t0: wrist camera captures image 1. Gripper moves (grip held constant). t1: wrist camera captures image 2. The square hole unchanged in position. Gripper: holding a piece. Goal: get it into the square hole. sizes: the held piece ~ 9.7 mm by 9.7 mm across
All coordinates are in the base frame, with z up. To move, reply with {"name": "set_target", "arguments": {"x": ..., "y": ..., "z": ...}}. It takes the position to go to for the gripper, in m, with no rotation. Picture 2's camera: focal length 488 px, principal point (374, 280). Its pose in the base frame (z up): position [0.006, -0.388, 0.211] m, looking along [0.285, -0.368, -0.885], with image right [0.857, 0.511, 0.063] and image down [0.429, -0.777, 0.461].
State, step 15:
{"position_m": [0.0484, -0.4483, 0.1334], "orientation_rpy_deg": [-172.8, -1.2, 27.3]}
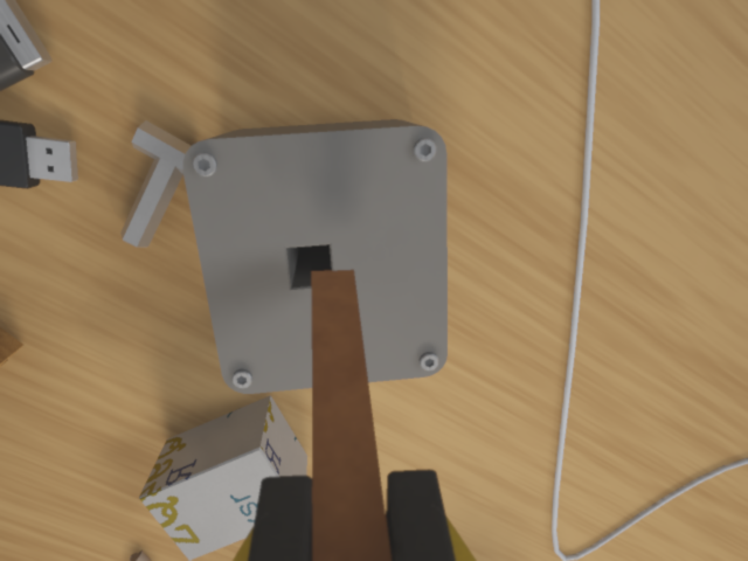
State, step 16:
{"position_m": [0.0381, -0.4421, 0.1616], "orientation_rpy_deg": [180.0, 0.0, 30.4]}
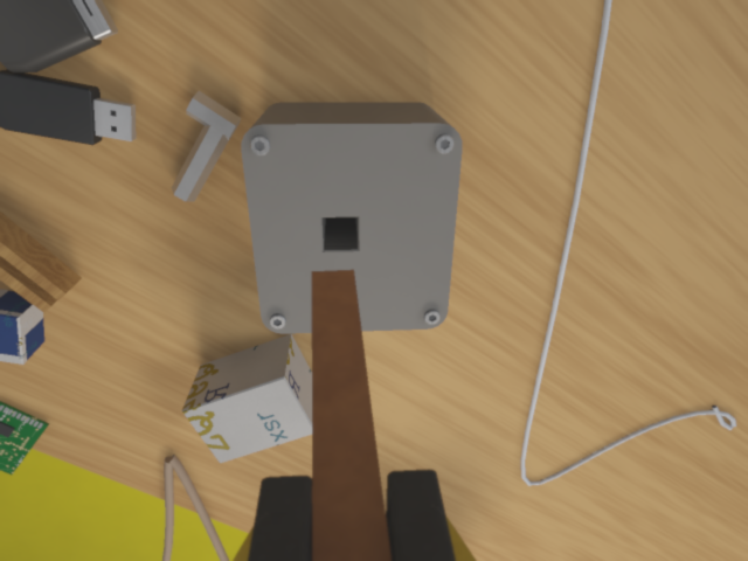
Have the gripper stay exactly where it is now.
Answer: {"name": "set_target", "arguments": {"x": 0.0381, "y": -0.4421, "z": 0.1616}}
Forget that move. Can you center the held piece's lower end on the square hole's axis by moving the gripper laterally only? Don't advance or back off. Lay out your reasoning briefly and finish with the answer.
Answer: Now at [0.0381, -0.4421, 0.1616]
Move by [0.0030, -0.0018, 0.0000]
x: 0.0381 + 0.0030 = 0.0411
y: -0.4421 - 0.0018 = -0.4439
z: 0.1616 + 0.0000 = 0.1616
Answer: {"name": "set_target", "arguments": {"x": 0.0411, "y": -0.4439, "z": 0.1616}}
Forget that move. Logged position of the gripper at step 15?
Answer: [0.0484, -0.4483, 0.1334]
